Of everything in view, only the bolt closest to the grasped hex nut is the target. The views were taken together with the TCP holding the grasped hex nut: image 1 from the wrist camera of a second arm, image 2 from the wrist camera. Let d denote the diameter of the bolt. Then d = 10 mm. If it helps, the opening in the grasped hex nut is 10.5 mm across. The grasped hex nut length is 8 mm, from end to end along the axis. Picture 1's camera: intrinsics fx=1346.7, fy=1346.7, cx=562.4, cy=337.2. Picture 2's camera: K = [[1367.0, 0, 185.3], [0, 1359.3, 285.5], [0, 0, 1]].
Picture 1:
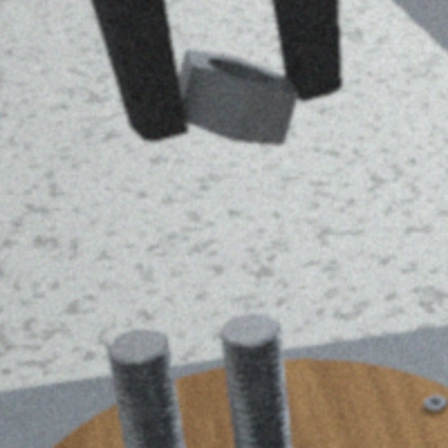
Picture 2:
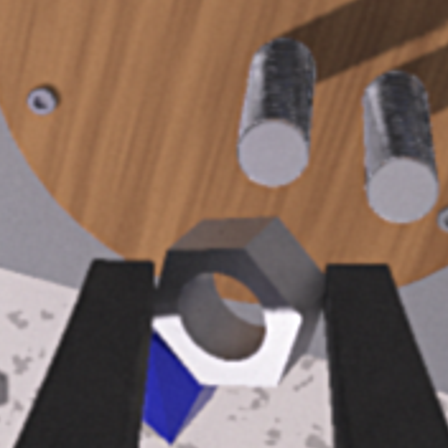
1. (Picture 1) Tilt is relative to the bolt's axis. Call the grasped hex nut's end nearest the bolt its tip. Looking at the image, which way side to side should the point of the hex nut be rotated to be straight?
Right

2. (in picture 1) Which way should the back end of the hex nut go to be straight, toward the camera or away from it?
Toward the camera, by 8°.

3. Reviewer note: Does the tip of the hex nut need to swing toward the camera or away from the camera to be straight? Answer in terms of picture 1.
The tip needs to swing 8° away from the camera.

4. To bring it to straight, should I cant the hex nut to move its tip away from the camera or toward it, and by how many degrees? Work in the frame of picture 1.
Tip away from the camera, 8°
